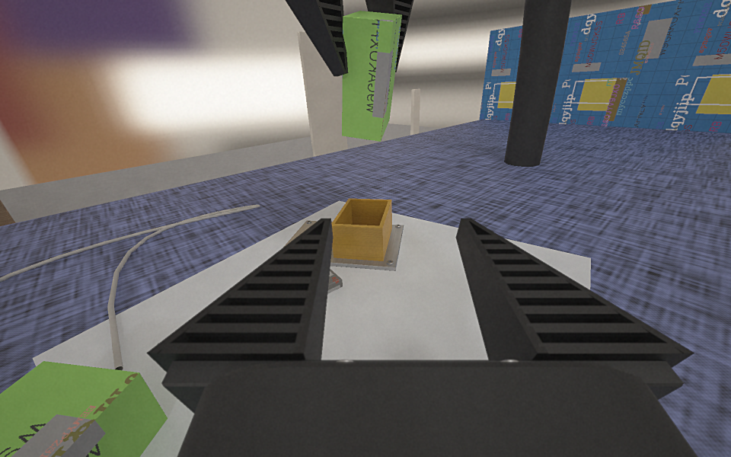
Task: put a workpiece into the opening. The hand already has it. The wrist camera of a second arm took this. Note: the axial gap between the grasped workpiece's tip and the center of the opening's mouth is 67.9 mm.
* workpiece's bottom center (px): [367, 127]
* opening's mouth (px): [363, 211]
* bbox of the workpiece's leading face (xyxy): [341, 115, 389, 141]
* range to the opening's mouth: 26.3 cm
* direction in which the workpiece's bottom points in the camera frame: [-0.06, 0.75, 0.66]
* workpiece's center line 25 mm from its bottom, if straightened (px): [365, 97]
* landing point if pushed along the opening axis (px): [370, 197]
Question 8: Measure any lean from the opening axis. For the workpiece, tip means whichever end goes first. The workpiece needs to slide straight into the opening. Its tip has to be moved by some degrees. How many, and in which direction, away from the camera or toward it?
14 degrees, toward the camera.
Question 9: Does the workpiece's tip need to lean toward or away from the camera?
It needs to lean toward the camera.
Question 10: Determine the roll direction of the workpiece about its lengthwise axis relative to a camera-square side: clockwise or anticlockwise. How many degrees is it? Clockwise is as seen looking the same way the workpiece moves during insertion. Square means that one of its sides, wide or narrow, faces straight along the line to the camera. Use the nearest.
10 deg clockwise
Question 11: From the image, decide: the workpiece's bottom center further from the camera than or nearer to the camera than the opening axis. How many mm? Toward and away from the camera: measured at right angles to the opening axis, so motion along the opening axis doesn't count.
Hard to tell from this view: probably between 34.0 mm further and 44.0 mm further. A closer look or another angle would help.
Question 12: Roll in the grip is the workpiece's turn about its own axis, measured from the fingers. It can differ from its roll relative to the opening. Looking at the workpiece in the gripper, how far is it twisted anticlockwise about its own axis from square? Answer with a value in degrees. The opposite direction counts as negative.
28
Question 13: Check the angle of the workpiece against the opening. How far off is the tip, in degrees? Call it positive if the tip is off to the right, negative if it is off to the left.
-6°
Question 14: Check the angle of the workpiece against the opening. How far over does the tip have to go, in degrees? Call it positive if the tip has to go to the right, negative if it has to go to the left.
+6°
